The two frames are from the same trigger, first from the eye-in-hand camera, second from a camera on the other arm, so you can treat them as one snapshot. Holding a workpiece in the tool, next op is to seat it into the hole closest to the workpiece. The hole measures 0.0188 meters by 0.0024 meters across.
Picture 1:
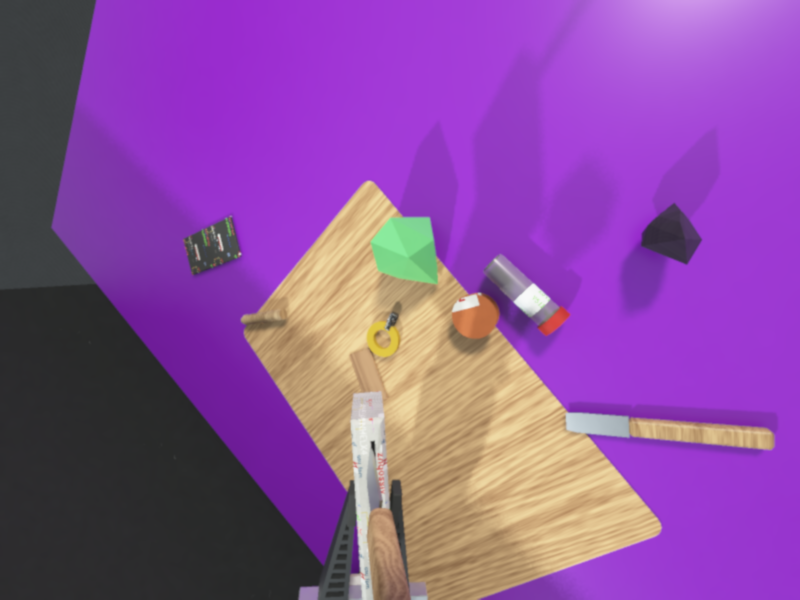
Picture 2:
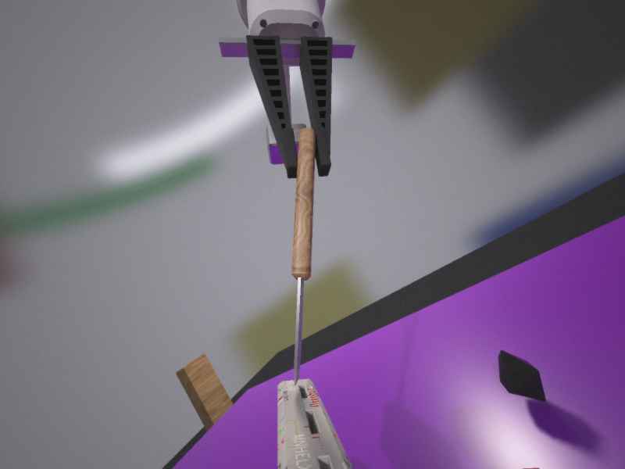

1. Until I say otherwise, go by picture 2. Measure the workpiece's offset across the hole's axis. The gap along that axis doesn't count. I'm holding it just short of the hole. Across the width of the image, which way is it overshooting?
To the left.

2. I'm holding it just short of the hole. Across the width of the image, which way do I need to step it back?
To the right.

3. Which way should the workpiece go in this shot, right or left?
It should go right.

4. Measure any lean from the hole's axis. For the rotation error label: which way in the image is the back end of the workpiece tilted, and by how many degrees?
Right, 5°
